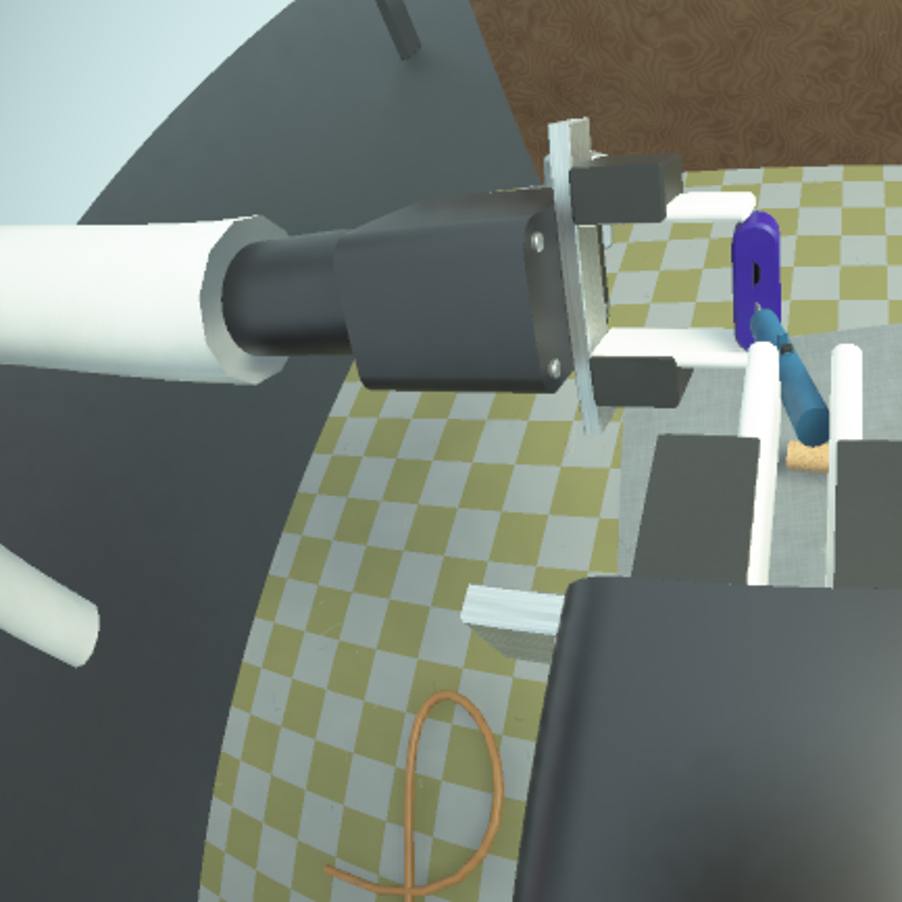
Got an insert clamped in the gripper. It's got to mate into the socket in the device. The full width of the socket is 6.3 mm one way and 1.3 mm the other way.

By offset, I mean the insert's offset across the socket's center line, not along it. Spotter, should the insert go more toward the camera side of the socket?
Yes
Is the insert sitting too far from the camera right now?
Yes
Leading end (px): (756, 308)
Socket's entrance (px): (756, 273)
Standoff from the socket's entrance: 17 mm
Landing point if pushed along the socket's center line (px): (757, 285)
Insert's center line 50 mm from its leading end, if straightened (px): (749, 411)
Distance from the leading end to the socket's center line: 3 mm
